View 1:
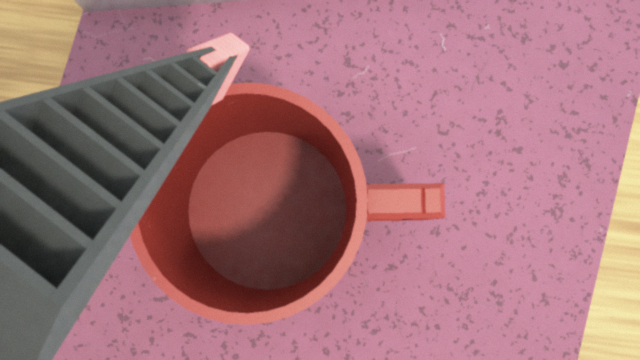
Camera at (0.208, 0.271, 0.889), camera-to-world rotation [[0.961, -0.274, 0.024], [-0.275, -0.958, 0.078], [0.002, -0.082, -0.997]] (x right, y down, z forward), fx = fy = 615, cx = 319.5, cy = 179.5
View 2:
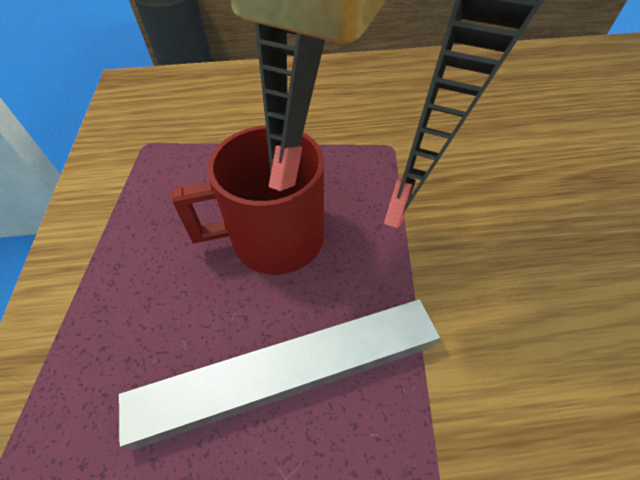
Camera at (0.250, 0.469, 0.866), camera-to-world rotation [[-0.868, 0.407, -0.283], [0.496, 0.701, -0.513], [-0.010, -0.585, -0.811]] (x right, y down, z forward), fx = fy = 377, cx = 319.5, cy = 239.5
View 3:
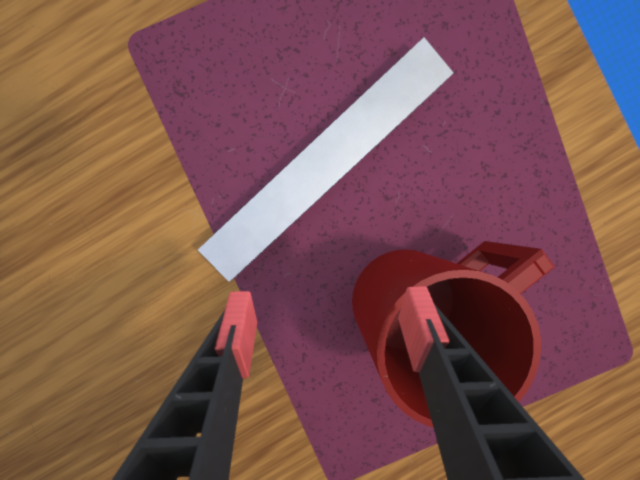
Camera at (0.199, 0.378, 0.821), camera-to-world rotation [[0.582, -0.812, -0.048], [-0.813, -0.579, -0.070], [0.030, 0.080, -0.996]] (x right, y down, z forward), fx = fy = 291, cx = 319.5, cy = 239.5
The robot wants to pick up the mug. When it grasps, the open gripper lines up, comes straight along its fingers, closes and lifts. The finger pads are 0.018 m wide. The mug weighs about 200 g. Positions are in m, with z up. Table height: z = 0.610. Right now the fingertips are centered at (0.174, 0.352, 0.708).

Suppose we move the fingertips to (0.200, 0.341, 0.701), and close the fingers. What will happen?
The fingers miss it, and close on air.
